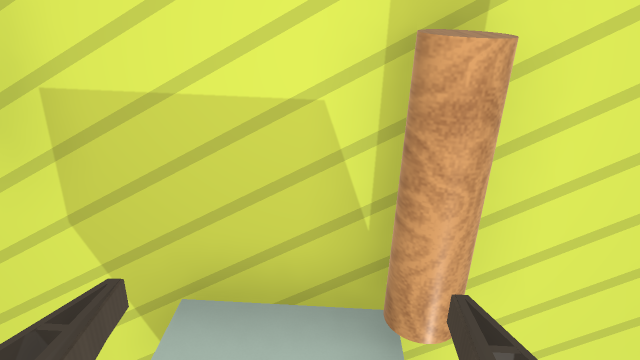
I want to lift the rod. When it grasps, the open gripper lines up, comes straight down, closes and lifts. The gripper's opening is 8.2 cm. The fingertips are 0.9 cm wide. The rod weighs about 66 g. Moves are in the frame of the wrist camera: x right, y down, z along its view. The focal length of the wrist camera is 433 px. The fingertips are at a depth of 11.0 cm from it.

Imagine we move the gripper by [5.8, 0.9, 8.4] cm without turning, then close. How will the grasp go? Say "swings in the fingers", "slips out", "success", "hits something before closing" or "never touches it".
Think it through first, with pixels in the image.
Open fingertips: [338, 263] and [522, 271]
Their height above the table: 1.2 cm
Way in: clear.
The fingers overlap it by 2.1 cm from their tips.
Width at the pads: 3.2 cm
Once gripped, the pads press on it head-on.
Weight: about 66 g
Center of mass: [440, 195], 3.8 cm horizontally from the middle of where it's gripped
The pads can hold that.
Answer: success
